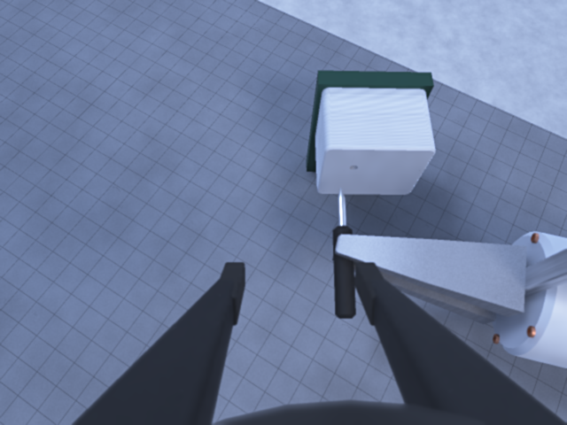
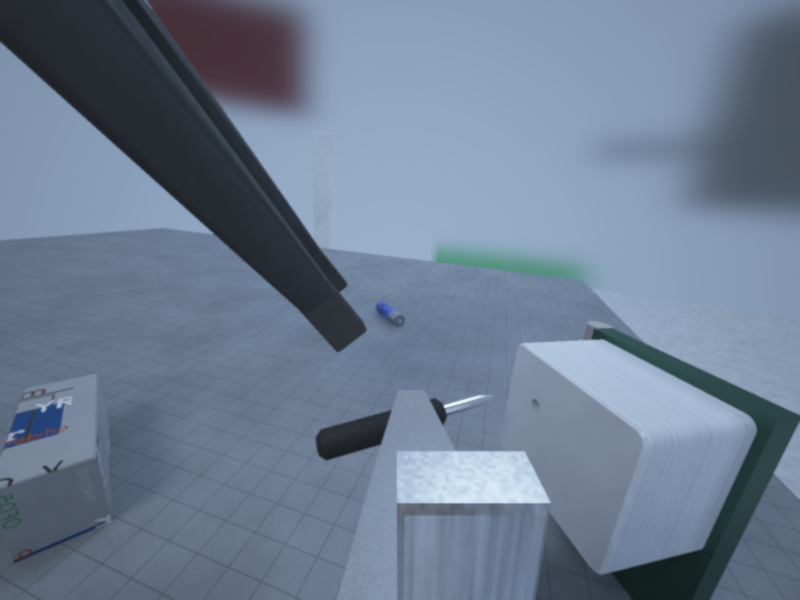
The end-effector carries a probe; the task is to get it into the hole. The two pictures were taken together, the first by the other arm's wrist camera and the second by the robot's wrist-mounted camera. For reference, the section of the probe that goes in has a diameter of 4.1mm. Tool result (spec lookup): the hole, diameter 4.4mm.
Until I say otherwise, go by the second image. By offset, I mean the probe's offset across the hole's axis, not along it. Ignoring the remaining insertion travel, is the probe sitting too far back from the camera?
Yes.
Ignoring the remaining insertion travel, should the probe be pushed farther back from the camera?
No.
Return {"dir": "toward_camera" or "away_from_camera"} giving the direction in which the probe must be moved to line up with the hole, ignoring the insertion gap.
{"dir": "toward_camera"}
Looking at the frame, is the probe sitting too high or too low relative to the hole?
Too high
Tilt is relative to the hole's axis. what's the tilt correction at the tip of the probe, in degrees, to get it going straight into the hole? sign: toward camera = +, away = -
-6°
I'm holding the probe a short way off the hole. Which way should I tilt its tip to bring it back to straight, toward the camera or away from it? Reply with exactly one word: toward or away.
away
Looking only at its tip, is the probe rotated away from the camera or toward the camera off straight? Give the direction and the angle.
Toward the camera, 6°
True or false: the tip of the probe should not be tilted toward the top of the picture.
True
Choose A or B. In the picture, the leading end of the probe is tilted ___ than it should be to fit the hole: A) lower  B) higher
B
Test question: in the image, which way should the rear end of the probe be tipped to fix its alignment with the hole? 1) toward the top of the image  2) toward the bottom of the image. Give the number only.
1
